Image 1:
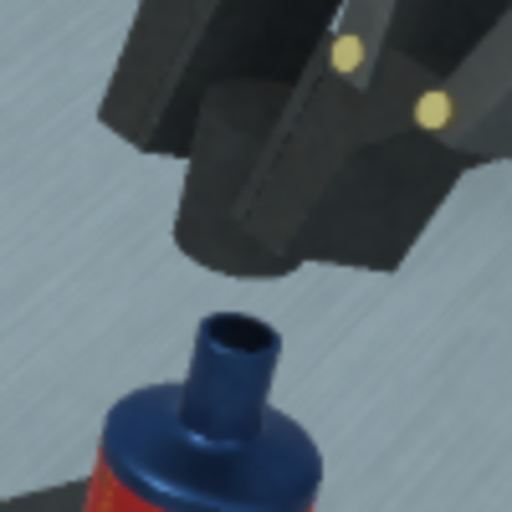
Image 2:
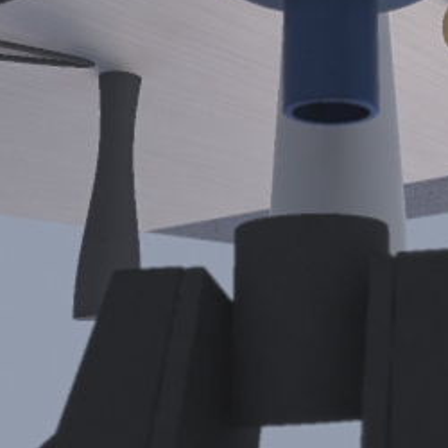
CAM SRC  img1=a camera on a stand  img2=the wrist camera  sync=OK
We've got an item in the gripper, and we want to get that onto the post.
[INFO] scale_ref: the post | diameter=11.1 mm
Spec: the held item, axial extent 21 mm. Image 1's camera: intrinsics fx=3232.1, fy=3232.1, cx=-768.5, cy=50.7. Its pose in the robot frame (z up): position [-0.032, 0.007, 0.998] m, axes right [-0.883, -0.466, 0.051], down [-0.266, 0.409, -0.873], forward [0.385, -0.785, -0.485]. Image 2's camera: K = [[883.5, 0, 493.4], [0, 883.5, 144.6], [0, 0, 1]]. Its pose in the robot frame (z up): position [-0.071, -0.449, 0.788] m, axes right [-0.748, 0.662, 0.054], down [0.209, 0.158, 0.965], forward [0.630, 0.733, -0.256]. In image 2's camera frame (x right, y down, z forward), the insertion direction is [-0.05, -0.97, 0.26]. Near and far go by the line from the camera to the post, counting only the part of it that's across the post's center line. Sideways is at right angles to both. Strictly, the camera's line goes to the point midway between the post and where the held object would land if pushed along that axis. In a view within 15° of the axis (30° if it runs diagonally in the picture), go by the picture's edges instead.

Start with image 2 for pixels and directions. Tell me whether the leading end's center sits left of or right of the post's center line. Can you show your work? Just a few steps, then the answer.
Leading end at (313,227), post at (331,113)
Gap along the axis ≈ 12.9 mm
Pushed straight on, it lands at (312,118)
Its miss has a component of 18.6 px left
Scale that way ≈ 8.74 px/mm
Offset = 18.6 / 8.74 = 2.1 mm
Answer: left
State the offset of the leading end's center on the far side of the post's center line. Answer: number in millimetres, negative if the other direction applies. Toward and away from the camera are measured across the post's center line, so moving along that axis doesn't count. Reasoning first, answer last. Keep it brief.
Image 2: leading end at (313,227), post at (331,113)
Image 1: leading end at (237,246), post at (240,333)
Let g be the gap along the axis, d the offset away from image 2's camera, and s the offset to the right in image 2
s ≈ -2.1 mm
In image 2 it looks 12.9 mm out along the axis: 0.96 g + 0.3 d = 12.9
In image 1 it looks -3.0 mm across the axis (right is positive): -0.84 d + 0.54 s = -3.0
Solving: g = 12.7 mm, d = 2.2 mm
Answer: 2.2
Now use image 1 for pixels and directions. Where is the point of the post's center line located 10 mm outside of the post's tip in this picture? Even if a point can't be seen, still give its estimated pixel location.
(255,271)
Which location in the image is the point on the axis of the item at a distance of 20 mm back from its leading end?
(268,117)
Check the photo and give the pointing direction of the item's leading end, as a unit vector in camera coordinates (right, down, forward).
[-0.05, 0.87, 0.49]
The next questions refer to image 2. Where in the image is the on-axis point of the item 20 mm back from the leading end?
(313,410)
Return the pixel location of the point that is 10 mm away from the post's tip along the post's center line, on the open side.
(332,198)
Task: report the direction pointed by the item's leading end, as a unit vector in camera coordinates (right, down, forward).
[-0.05, -0.97, 0.26]
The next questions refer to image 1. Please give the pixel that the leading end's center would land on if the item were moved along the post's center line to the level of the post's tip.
(218,325)
